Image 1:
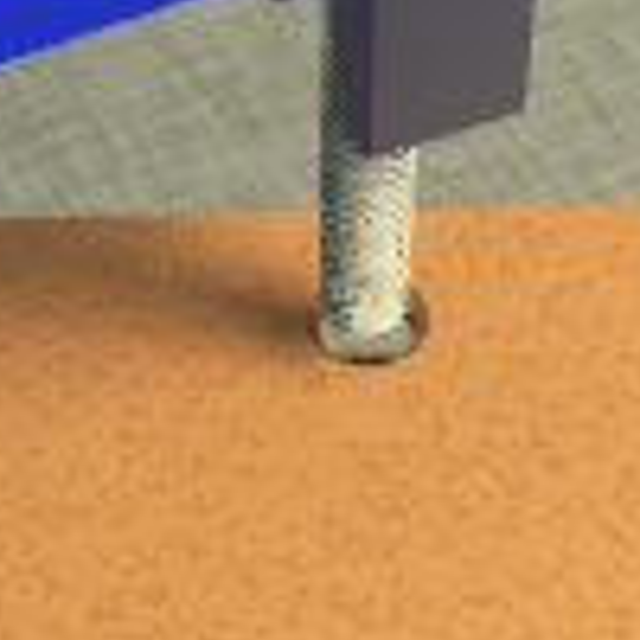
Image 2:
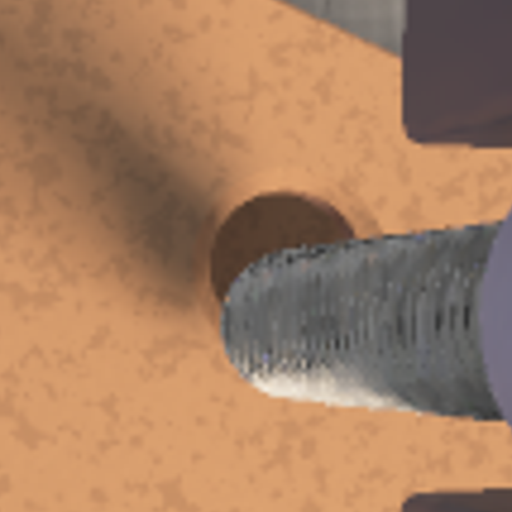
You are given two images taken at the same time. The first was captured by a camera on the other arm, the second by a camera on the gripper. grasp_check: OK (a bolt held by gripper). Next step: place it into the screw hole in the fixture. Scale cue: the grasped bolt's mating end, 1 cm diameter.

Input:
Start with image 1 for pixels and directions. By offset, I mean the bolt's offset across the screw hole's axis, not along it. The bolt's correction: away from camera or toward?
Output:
Away from the camera.

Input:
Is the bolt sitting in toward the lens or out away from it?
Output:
in

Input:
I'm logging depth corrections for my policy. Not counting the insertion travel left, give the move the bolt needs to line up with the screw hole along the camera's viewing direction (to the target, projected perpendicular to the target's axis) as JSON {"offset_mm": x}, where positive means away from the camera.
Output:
{"offset_mm": 4.6}

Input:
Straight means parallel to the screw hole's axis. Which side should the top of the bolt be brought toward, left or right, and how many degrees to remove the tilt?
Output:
Left, 2°

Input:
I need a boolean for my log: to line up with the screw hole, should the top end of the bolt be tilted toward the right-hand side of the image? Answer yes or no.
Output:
no
